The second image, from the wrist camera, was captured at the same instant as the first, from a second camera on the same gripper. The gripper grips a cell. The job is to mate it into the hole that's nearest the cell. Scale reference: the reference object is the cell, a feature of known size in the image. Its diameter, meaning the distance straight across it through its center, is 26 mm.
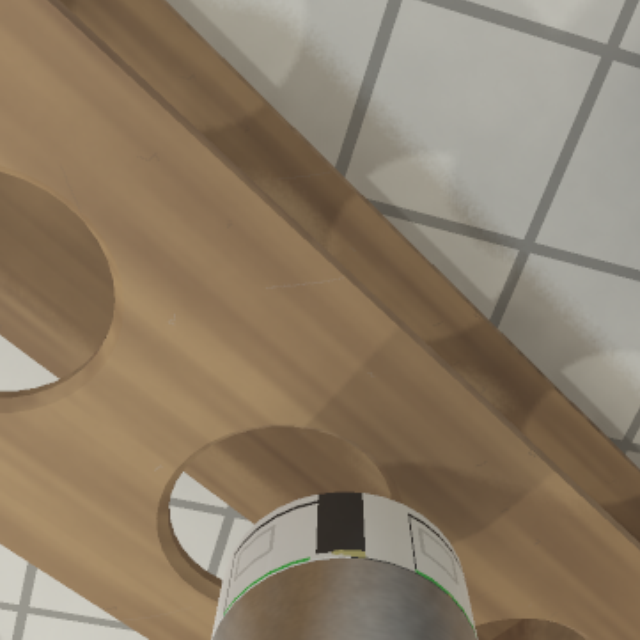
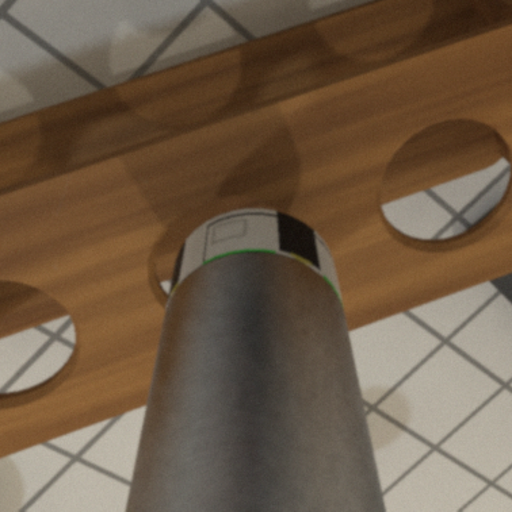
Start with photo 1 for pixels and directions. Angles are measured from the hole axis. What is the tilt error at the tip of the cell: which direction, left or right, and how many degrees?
Right, 3°
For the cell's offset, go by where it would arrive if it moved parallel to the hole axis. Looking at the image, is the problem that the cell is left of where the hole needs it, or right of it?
It's right of it.
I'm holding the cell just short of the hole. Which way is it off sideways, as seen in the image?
Right.
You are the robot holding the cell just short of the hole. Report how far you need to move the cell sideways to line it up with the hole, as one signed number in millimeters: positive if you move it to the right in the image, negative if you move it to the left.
-6.8 mm
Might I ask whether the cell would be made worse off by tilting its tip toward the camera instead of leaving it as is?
No
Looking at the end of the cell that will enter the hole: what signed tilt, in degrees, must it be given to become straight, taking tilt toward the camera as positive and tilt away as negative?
8°
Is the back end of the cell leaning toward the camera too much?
Yes
